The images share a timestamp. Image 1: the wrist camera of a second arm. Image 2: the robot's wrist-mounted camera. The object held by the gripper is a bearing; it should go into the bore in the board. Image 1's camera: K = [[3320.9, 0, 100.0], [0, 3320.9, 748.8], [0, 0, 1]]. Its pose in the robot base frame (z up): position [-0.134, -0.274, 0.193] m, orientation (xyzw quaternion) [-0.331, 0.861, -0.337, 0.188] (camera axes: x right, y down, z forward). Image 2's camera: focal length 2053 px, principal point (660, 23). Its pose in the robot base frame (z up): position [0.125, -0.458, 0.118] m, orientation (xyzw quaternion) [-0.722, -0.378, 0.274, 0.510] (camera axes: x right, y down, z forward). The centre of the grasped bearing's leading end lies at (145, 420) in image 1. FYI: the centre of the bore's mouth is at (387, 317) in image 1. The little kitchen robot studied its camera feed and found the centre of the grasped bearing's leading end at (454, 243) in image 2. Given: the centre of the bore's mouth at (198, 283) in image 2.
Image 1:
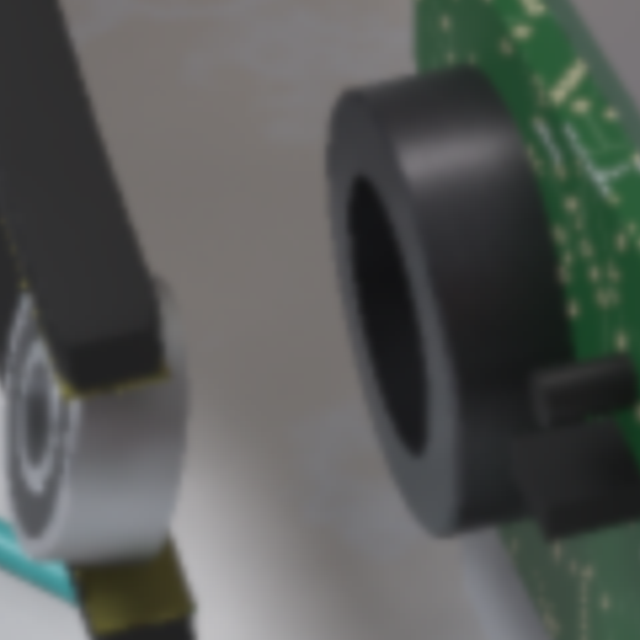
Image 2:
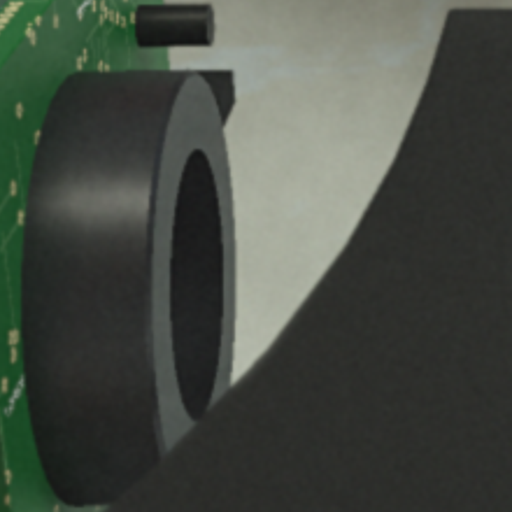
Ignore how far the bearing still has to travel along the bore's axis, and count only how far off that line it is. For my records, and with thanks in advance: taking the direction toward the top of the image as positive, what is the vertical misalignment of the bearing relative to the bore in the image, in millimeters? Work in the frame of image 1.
-3.3 mm

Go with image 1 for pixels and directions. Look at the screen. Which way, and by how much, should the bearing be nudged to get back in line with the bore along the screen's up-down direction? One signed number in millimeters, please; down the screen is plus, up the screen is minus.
-3.3 mm

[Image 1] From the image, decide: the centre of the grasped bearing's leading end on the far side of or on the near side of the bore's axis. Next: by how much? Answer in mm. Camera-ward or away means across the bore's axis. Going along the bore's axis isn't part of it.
Near side, 4.4 mm

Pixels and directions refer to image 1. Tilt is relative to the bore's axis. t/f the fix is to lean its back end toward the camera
false

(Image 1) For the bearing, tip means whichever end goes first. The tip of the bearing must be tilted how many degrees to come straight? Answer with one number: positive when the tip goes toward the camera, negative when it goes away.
+9°

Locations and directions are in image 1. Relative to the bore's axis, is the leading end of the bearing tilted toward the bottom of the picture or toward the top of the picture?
Down
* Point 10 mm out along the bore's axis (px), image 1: (249, 348)
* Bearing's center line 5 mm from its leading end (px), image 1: (74, 416)
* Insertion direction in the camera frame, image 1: [0.97, -0.23, 0.09]
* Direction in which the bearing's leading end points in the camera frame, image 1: [0.96, 0.02, 0.27]
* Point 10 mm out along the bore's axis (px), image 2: (333, 280)
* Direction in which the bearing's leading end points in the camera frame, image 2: [-0.95, 0.29, 0.11]
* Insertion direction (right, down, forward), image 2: [-1.00, 0.02, -0.03]
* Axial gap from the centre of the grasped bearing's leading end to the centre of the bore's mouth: 18.7 mm
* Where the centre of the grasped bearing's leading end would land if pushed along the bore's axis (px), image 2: (211, 248)
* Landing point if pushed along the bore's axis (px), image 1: (410, 360)
